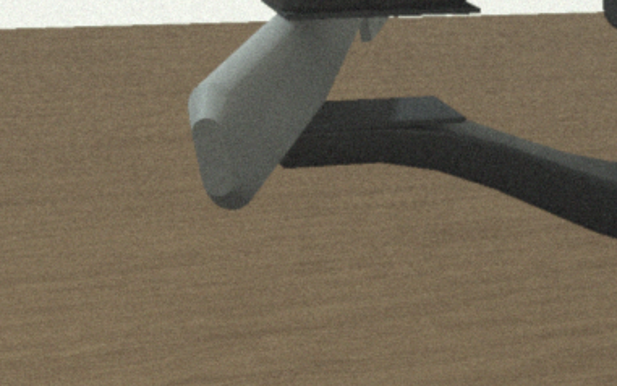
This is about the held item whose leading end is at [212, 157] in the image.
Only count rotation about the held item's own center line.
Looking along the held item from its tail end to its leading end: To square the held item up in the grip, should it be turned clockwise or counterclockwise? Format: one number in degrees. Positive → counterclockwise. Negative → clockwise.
15

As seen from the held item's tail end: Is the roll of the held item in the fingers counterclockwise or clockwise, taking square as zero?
Clockwise
